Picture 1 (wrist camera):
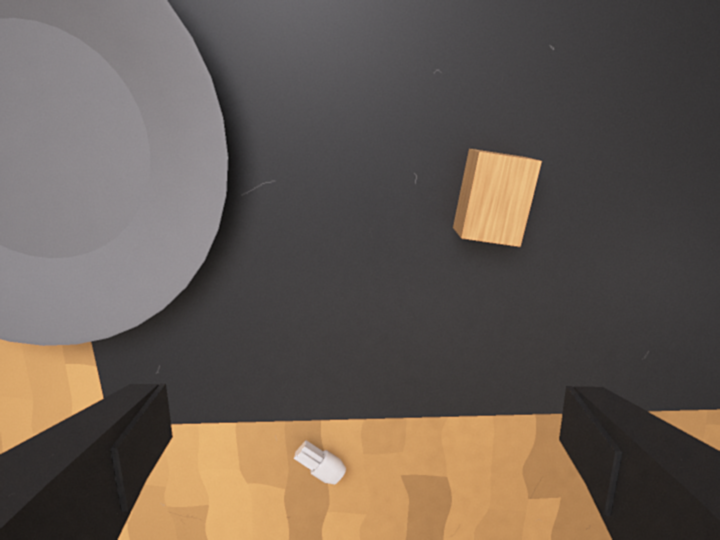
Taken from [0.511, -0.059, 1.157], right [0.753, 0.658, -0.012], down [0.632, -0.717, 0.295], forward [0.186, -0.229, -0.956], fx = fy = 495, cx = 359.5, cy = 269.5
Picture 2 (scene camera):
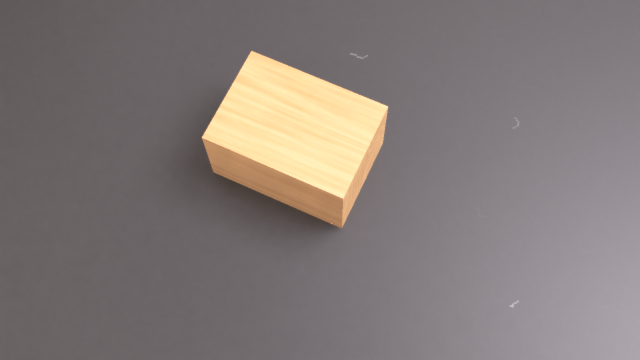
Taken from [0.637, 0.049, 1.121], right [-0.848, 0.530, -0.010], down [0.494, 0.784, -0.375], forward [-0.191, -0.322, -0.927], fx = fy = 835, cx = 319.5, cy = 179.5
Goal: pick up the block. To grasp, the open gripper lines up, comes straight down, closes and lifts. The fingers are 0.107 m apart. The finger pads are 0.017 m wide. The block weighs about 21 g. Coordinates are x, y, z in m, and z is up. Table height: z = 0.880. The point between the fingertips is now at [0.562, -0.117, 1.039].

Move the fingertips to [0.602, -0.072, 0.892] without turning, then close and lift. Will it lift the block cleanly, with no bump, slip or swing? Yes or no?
No

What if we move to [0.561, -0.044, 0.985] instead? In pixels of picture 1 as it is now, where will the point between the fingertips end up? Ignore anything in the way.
[504, 180]

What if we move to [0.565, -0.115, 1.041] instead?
[379, 419]

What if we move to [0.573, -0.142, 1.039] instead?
[337, 488]
